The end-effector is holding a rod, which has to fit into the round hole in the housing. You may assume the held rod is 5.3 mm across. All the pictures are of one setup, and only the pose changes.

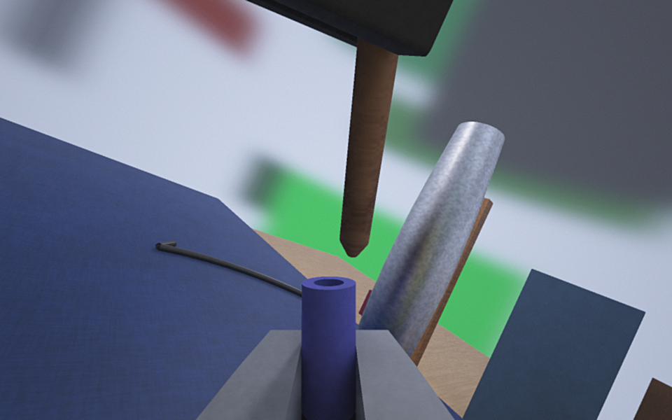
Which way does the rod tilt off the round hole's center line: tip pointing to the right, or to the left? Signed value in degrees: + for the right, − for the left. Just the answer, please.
-4
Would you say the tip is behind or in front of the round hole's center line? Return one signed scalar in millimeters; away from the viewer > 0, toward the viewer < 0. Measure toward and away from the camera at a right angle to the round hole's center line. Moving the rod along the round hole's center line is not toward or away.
1
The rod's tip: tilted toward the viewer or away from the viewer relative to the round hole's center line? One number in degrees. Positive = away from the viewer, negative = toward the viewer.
31

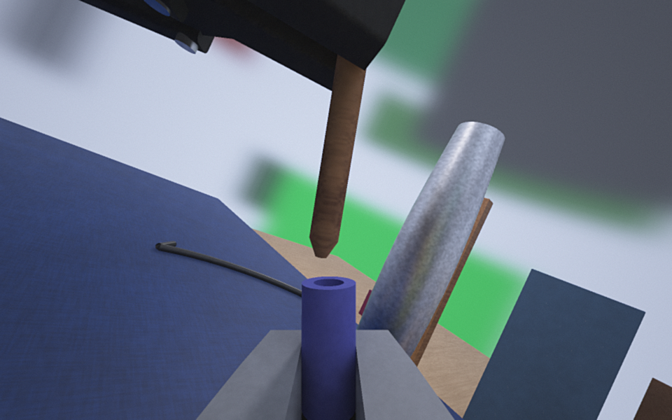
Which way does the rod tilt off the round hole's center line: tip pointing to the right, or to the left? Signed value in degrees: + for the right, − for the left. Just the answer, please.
-9
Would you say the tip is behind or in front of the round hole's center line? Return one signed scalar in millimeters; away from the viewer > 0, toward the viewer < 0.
0
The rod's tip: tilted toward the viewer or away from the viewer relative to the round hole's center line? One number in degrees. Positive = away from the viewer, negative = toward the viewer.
6

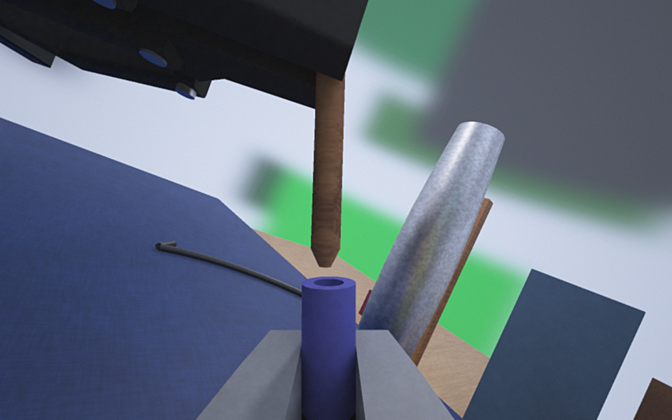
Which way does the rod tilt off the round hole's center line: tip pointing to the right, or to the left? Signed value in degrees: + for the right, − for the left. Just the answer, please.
-2
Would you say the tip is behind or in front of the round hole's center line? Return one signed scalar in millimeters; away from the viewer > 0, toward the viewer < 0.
-1
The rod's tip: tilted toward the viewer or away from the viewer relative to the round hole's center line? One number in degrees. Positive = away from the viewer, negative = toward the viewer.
-1

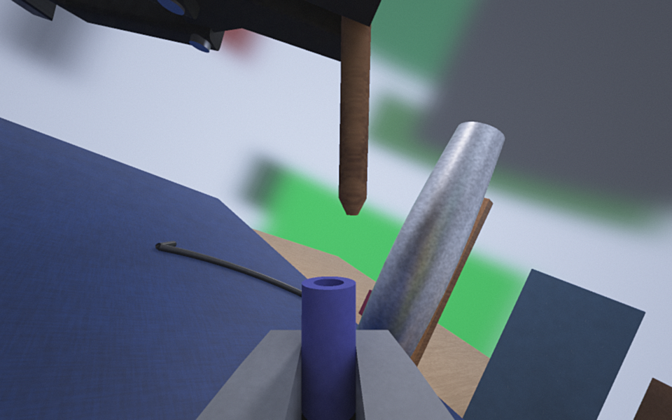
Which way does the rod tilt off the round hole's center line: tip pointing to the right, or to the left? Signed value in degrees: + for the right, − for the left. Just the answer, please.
-1
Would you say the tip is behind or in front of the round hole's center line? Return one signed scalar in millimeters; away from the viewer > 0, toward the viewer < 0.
2
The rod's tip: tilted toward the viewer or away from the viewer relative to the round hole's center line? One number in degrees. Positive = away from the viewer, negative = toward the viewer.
5

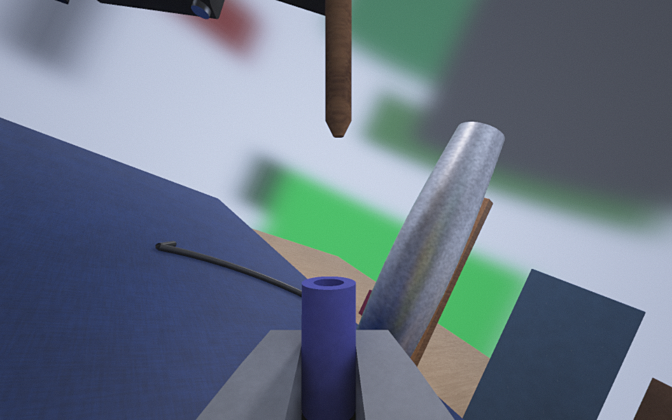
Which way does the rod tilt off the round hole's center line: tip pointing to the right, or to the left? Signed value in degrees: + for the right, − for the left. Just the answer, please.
0
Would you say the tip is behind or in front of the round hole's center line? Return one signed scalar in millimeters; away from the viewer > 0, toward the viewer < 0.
4
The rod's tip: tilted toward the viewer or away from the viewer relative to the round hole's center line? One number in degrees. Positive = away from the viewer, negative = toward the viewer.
0

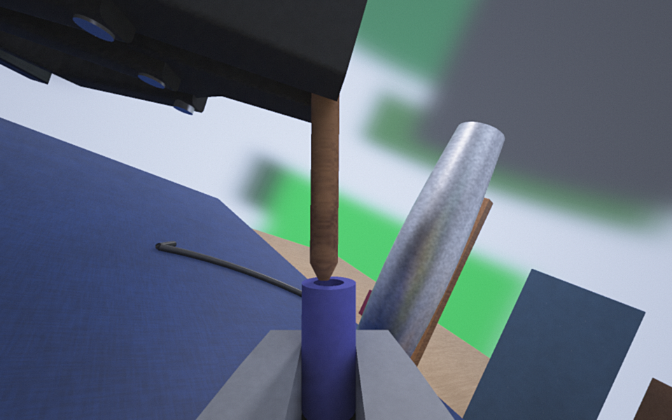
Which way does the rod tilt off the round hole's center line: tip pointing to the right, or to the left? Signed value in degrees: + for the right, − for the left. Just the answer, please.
-1
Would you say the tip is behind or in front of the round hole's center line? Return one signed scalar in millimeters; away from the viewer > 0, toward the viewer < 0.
2
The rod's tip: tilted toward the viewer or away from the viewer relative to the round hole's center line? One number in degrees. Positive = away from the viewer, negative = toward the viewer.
1

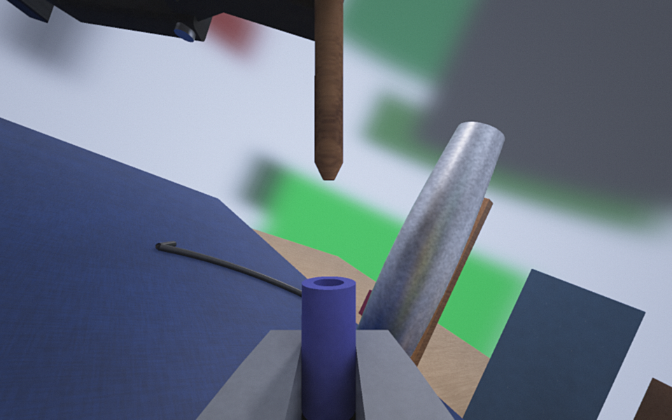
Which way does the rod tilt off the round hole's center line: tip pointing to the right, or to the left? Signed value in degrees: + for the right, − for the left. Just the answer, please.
0
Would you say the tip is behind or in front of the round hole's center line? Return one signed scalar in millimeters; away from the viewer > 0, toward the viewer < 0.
0
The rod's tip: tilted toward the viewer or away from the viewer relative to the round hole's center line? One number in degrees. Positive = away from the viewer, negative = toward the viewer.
0

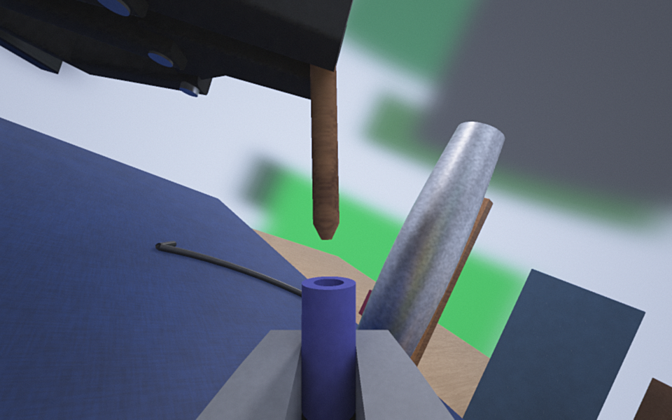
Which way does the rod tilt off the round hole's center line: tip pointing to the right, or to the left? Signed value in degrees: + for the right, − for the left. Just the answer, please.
1
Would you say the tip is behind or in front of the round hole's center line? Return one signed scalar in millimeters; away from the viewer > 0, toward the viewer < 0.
4
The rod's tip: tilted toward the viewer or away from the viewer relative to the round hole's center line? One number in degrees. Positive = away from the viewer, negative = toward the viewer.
-1
